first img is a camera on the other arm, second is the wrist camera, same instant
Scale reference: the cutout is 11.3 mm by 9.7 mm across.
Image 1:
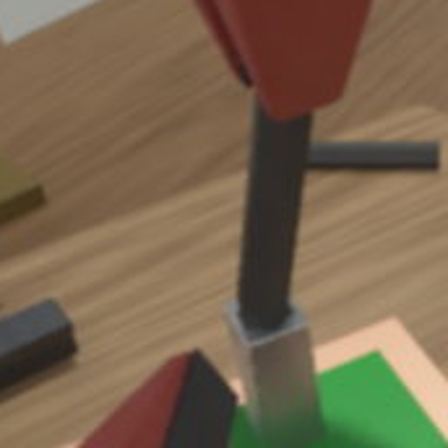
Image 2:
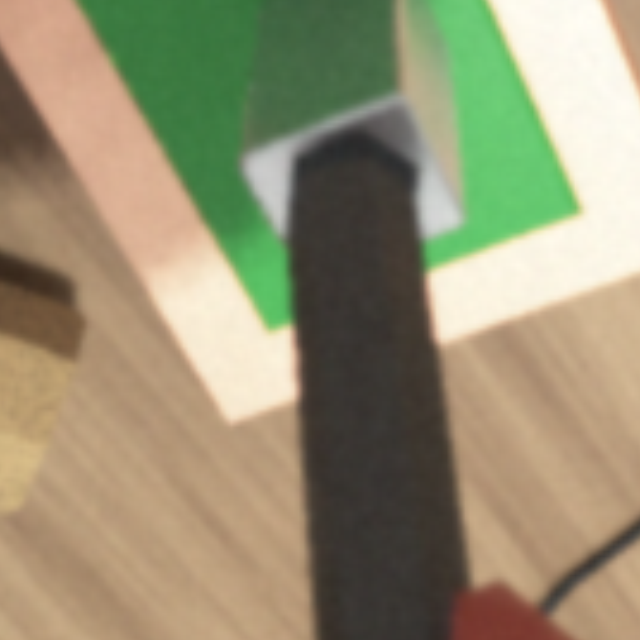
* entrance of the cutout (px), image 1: (265, 312)
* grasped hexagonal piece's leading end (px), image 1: (261, 302)
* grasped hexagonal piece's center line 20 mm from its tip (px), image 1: (272, 209)
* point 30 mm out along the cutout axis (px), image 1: (240, 176)
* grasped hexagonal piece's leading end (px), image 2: (350, 208)
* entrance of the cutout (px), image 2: (353, 194)
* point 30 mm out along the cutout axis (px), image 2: (350, 426)
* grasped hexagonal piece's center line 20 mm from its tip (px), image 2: (371, 408)
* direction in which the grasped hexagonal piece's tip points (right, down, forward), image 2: [-0.09, -0.80, 0.60]
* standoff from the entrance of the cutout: 3 mm
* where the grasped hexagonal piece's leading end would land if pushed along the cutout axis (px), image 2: (350, 190)
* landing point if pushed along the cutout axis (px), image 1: (263, 313)

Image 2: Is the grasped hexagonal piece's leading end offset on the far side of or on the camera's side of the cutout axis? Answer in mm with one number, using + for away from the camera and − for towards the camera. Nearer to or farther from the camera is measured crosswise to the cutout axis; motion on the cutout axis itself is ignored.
0

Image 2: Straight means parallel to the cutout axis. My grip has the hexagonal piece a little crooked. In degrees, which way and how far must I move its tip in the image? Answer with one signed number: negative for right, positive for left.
-5°

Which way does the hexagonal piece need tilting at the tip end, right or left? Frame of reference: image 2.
Right

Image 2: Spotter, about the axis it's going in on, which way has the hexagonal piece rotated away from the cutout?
Clockwise

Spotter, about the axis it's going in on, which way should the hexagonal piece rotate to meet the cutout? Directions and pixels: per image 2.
Counterclockwise

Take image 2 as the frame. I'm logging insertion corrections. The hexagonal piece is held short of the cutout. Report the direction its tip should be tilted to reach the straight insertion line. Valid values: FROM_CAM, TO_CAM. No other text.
FROM_CAM

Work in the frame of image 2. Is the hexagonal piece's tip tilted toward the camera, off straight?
Yes.
